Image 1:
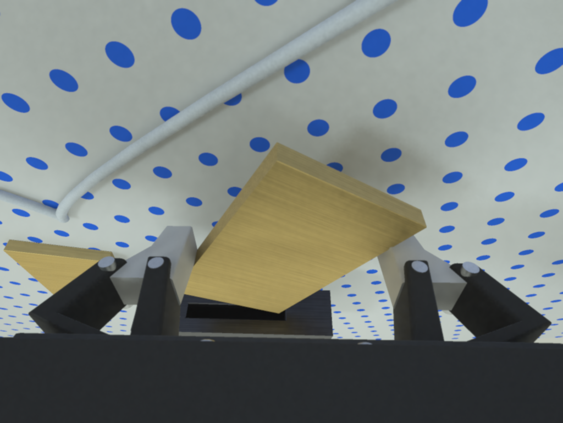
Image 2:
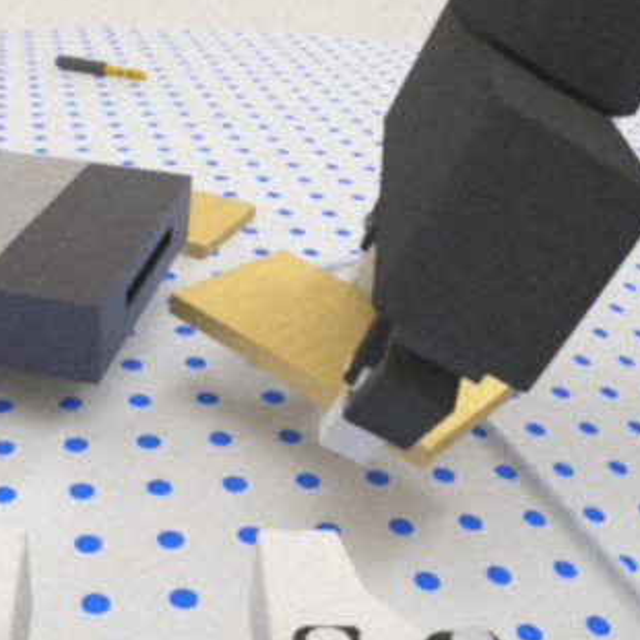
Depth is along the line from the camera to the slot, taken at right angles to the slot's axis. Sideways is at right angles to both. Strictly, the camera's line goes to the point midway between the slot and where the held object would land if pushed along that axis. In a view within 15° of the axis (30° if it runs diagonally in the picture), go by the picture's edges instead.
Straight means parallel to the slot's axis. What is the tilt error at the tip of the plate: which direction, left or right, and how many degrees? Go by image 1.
Left, 28.2°
